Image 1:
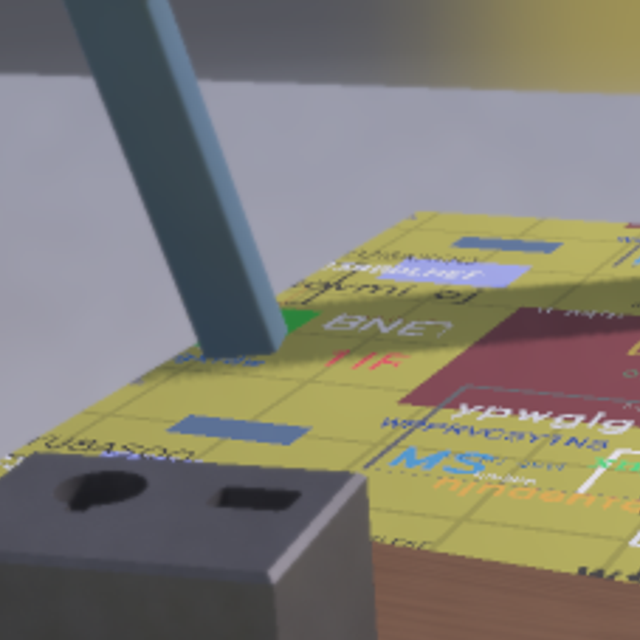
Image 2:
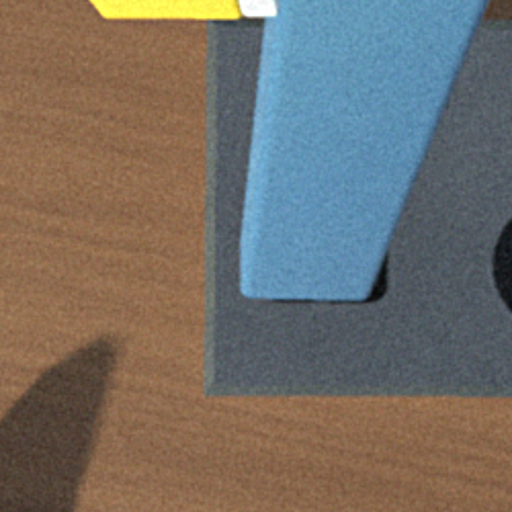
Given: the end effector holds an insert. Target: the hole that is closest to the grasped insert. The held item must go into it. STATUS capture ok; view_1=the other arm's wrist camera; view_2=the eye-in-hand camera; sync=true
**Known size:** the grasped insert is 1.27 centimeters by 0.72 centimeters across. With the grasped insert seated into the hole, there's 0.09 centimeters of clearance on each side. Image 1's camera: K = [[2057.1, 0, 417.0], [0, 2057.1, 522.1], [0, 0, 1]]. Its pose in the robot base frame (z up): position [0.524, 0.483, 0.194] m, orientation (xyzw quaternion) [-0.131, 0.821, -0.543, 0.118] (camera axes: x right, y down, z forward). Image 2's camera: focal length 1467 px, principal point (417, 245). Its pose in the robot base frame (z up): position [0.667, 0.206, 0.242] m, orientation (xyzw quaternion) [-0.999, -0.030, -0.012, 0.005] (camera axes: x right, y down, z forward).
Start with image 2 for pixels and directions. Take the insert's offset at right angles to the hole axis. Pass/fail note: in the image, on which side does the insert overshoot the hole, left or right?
Left
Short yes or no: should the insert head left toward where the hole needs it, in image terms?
No
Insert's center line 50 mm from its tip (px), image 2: (364, 29)
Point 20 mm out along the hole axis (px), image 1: (243, 381)
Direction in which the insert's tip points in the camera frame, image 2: [-0.15, 0.32, 0.94]
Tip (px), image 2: (305, 263)
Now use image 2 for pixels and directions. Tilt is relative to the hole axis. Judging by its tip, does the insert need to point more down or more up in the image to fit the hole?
up
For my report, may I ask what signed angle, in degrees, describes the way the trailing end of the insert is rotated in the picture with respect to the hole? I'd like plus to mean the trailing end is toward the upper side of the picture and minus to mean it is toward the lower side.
+18°
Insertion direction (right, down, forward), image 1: [0.05, 0.92, 0.38]
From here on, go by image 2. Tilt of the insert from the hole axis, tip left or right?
Left
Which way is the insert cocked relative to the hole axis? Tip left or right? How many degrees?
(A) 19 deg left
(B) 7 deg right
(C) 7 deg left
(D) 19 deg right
C
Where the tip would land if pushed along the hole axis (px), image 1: (259, 499)
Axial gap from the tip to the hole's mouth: 26 mm
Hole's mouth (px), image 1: (253, 498)
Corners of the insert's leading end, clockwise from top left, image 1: (216, 333), (289, 327), (275, 354), (201, 360)
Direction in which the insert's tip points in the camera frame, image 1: [0.26, 0.76, 0.60]
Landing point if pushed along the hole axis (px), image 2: (317, 263)
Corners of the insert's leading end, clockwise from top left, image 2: (241, 227), (369, 230), (370, 300), (239, 297)
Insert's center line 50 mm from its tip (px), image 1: (137, 58)
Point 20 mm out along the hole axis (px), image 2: (318, 264)
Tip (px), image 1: (245, 343)
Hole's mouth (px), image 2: (325, 263)
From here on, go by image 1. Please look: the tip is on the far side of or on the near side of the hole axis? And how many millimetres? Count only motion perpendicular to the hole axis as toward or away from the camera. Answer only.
0 mm
